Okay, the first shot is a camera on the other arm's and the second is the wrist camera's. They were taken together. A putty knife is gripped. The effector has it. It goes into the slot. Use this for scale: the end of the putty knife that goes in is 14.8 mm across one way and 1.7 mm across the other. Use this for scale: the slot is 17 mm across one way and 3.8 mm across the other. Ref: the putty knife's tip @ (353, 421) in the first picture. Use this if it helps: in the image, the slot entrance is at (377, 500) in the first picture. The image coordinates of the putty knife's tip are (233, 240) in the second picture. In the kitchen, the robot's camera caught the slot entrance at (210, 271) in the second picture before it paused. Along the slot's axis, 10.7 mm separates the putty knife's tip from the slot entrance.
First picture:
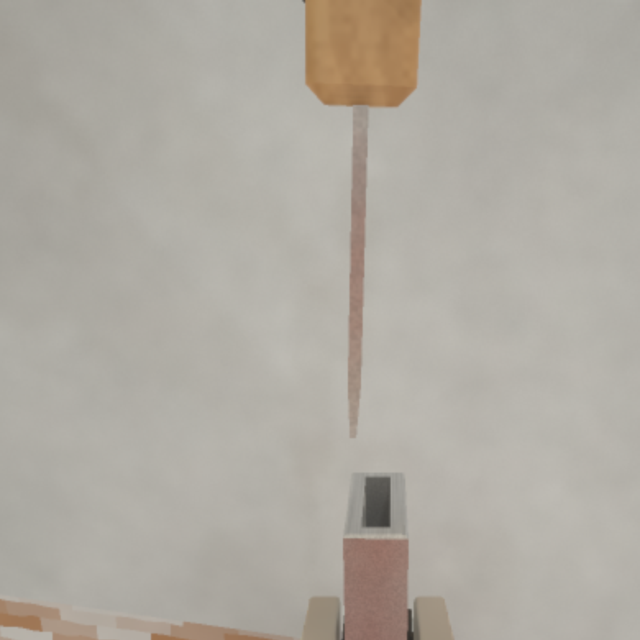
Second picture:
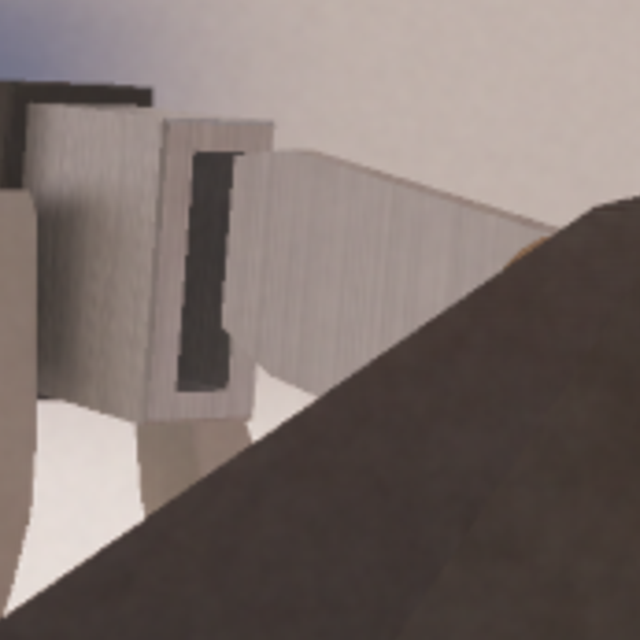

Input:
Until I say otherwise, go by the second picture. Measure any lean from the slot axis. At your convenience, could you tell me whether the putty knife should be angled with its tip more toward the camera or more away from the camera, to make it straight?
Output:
Away
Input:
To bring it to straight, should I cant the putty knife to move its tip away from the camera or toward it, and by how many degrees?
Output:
Tip away from the camera, 3°
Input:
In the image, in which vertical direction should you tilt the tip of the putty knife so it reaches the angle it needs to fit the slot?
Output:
Down
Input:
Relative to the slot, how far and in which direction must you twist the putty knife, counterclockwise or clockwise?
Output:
Twist it 2° clockwise.
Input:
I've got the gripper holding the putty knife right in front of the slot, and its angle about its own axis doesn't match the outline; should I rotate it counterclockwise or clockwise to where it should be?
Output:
Rotate it 2° clockwise.
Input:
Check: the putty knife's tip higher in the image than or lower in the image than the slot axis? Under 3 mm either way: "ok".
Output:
ok
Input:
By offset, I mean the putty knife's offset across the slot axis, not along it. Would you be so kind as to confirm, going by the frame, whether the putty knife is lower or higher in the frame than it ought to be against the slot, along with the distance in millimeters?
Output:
Higher, 2.3 mm
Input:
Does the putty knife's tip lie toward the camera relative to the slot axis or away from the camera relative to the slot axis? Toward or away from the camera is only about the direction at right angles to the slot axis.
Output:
Toward
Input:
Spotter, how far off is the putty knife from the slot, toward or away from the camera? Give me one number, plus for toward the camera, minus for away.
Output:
+3.8 mm
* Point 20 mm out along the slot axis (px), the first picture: (376, 361)
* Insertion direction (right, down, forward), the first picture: [0.00, 0.95, 0.30]
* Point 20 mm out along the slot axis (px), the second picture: (340, 297)
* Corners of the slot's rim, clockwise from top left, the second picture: (193, 150), (245, 151), (227, 390), (175, 392)
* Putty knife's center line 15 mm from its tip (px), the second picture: (342, 282)
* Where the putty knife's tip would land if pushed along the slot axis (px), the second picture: (167, 228)
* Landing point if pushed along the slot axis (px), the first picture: (354, 491)
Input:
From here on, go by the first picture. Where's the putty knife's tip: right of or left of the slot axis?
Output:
Left
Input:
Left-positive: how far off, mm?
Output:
3.2 mm
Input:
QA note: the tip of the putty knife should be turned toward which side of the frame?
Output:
Right
